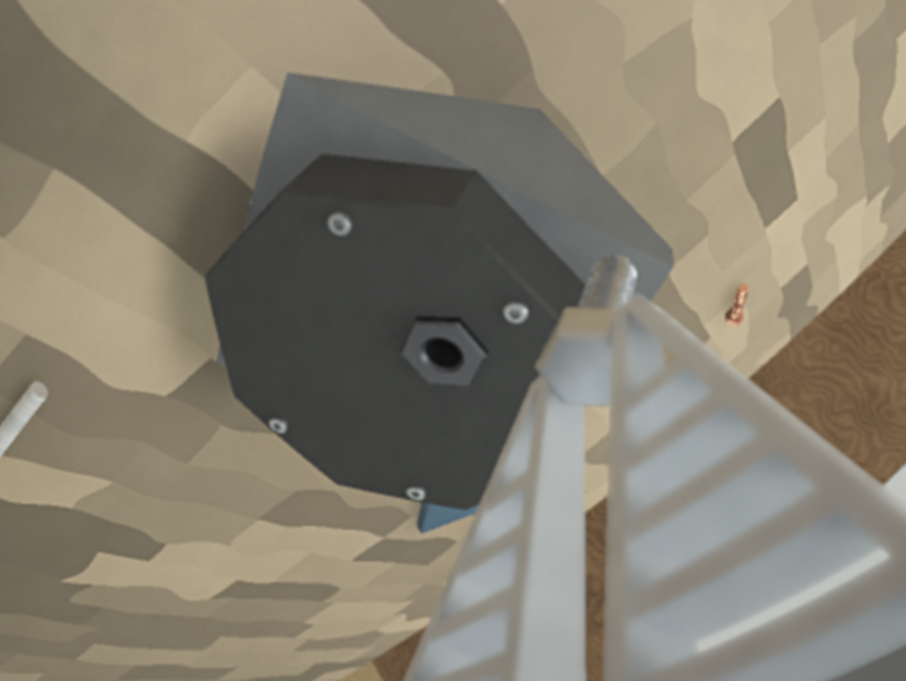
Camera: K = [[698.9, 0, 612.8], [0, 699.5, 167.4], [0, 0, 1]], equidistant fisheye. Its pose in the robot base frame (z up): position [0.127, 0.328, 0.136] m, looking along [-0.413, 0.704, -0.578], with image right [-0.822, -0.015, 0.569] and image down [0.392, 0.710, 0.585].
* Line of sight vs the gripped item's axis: 27°

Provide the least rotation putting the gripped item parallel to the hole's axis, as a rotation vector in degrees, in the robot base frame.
[-5, -4, 2]
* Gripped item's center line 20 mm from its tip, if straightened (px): (603, 368)
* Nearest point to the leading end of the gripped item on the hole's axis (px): (418, 410)

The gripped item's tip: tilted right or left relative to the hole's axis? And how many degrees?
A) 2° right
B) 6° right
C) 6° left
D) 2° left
B

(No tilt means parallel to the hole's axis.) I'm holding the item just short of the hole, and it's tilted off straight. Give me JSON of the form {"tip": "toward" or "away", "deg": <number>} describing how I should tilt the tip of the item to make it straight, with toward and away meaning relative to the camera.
{"tip": "toward", "deg": 4}

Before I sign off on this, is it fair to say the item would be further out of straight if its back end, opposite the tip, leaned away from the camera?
No
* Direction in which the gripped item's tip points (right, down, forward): [0.13, -0.29, 0.95]
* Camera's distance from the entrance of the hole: 12.7 cm

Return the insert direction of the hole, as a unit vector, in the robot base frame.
[-0.58, 0.38, -0.72]
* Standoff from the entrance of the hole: 15 mm
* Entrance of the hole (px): (442, 355)
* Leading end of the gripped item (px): (614, 274)

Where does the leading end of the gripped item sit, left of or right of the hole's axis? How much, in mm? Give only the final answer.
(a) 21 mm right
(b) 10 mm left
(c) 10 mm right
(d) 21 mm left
a

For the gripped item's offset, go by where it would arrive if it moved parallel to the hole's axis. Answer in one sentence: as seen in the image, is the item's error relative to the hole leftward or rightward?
Its error is rightward.

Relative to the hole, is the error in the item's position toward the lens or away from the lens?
Toward the lens

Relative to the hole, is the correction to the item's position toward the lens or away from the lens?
Away from the lens
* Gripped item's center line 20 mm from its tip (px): (590, 353)

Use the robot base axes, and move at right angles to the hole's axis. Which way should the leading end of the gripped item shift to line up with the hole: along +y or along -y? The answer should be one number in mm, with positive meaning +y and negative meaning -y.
27
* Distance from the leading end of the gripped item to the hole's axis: 42 mm
